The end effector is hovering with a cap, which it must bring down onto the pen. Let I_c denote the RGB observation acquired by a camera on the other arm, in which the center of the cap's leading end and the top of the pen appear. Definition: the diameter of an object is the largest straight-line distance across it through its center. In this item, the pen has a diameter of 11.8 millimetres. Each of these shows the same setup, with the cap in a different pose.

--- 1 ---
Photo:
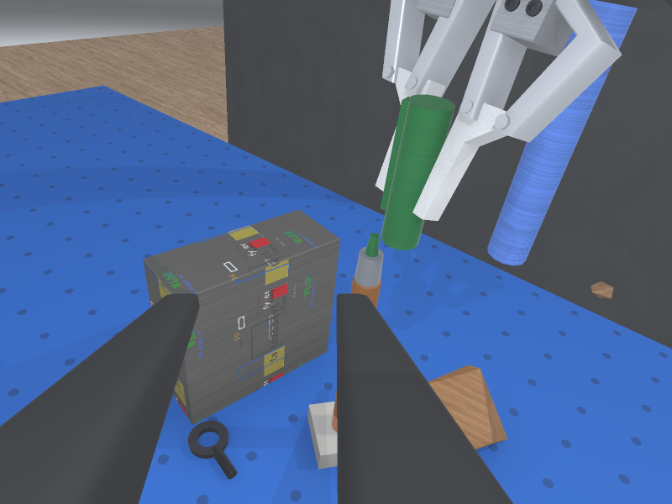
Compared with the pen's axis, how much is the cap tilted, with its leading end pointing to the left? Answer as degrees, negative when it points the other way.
1.5
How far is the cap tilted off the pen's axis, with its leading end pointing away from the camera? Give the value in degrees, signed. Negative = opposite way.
1.6
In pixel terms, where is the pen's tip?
x=374, y=235
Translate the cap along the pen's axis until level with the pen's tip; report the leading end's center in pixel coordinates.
x=398, y=243

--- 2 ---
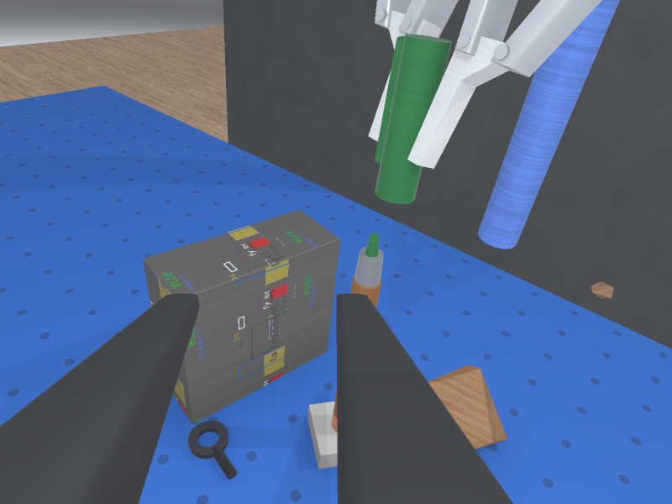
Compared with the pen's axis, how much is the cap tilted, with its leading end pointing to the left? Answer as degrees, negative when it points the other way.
1.5
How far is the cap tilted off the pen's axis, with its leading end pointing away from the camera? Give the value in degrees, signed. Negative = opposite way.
-4.3
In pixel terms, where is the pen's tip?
x=374, y=235
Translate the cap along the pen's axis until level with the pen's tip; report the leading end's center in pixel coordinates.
x=386, y=239

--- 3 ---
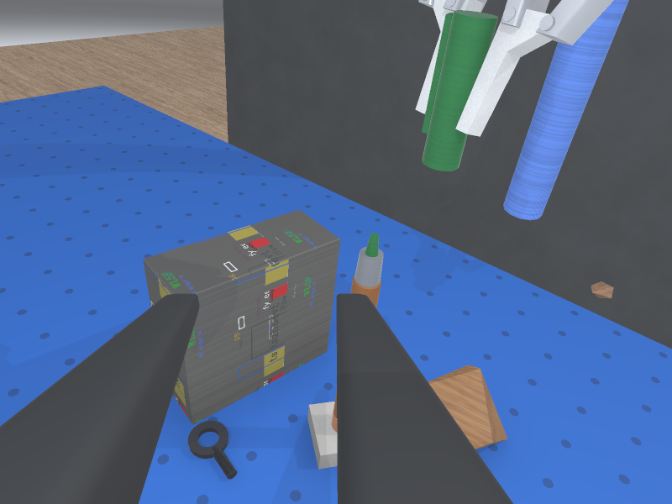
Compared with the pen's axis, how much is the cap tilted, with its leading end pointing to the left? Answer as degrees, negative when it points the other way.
0.0
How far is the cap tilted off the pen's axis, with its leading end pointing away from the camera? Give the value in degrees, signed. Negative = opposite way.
0.0
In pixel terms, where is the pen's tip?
x=374, y=235
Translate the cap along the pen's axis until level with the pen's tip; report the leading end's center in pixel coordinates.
x=427, y=218

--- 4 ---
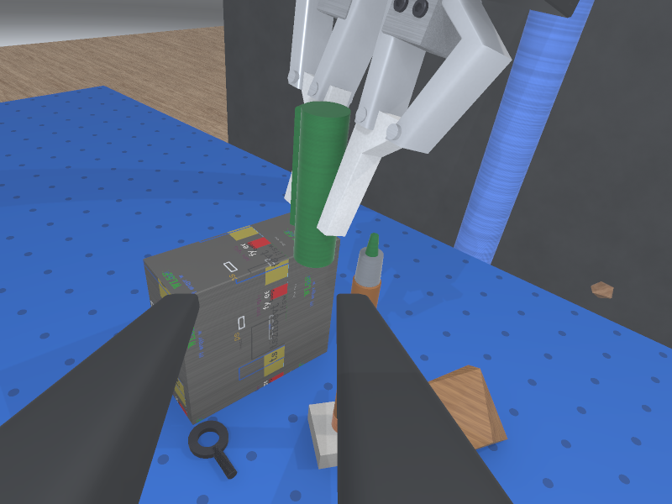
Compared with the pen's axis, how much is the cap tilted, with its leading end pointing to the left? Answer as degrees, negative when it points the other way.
0.0
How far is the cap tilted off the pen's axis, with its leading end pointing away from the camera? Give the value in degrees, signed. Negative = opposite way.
0.0
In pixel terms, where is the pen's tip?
x=374, y=235
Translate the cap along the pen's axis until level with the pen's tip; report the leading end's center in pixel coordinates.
x=313, y=257
